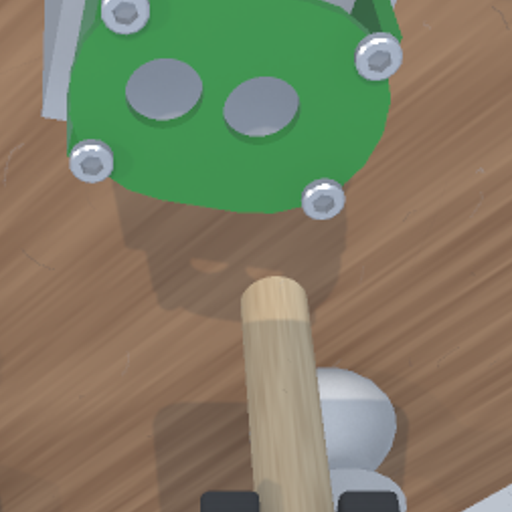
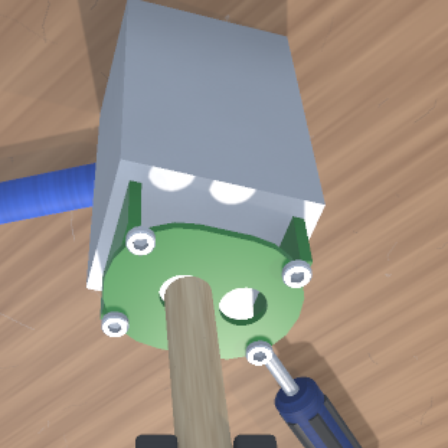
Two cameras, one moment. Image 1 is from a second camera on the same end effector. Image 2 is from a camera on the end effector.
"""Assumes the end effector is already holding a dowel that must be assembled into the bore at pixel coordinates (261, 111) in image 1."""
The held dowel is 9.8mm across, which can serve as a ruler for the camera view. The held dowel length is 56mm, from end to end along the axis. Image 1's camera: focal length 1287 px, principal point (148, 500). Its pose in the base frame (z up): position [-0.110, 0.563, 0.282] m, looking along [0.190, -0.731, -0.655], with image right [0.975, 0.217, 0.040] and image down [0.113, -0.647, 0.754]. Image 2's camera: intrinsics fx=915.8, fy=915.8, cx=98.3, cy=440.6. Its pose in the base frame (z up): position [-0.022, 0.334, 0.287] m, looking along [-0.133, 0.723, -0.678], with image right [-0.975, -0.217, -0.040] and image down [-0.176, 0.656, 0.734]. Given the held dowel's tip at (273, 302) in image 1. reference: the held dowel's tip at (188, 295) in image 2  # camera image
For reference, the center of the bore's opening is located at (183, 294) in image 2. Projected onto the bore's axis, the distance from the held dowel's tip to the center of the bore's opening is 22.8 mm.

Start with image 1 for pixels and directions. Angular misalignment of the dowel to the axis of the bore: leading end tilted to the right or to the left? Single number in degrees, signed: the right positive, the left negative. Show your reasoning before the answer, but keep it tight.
Leading end at (273, 302)
30 mm back along its center line: (288, 448)
If it were straight, that would be at (297, 450)
The difference has a component of 8.3 px to the left
At about 7.62 px/mm, that's 8.3 / 7.62 = 1.1 mm
Its rear end leans asin(1.1 / 30) = 2° that way, so its leading end points to the right
Answer: 2
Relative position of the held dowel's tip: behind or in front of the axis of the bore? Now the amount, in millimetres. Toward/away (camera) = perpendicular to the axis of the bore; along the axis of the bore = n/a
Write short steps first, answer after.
Image 1: leading end at (273, 302), bore at (261, 111)
Image 2: leading end at (188, 295), bore at (183, 294)
Let g be the gap along the axis, d the offset away from image 1's camera, and s the offset to the right in image 1
s ≈ -2.9 mm
In image 1 it looks 27.0 mm out along the axis: 0.54 g + 0.84 d + 0.01 s = 27.0
In image 2 it looks 0.2 mm out along the axis: 0.62 g - 0.78 d + 0.09 s = 0.2
Solving: g = 22.8 mm, d = 17.5 mm
Answer: 17.5 mm behind
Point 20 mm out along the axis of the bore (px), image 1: (276, 191)
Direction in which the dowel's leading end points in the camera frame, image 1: [0.00, -0.74, 0.67]
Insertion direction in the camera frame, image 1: [-0.04, -0.75, 0.66]
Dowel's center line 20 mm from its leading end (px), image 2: (194, 362)
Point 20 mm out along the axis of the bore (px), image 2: (185, 350)
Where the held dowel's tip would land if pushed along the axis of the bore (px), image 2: (185, 231)
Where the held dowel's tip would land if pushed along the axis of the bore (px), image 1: (258, 209)
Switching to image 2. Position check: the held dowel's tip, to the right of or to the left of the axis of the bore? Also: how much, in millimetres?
1.1 mm right
